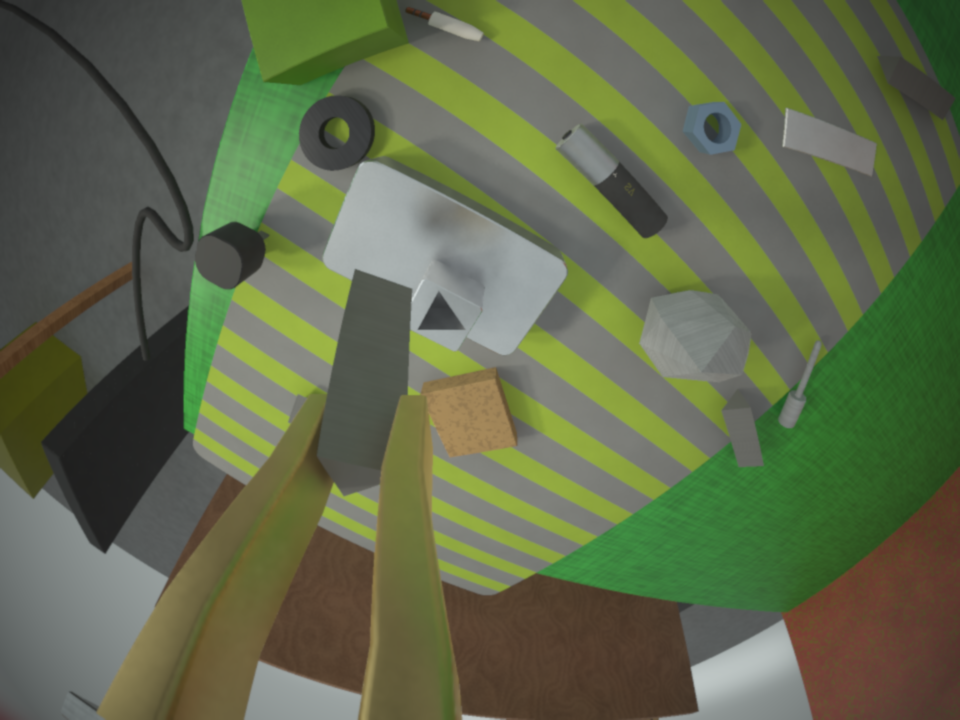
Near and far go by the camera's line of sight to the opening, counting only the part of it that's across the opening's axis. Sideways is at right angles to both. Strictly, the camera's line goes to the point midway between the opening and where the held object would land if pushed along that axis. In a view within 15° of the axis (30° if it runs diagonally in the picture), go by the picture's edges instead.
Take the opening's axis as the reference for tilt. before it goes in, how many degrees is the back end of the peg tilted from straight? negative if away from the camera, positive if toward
-10°
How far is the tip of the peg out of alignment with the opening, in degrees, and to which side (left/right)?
14 degrees, left
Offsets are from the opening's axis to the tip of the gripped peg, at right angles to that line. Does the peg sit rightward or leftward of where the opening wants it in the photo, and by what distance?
Leftward, 27.2 mm
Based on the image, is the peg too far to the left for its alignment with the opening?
Yes
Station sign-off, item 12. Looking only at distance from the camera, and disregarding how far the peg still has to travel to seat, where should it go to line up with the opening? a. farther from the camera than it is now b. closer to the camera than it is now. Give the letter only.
a
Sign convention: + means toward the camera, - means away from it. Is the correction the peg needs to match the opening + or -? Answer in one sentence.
The correction is -.
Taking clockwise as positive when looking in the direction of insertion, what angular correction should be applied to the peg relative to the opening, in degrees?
30°
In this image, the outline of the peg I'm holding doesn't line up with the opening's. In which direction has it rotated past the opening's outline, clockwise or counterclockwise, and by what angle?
Counterclockwise, 30°.
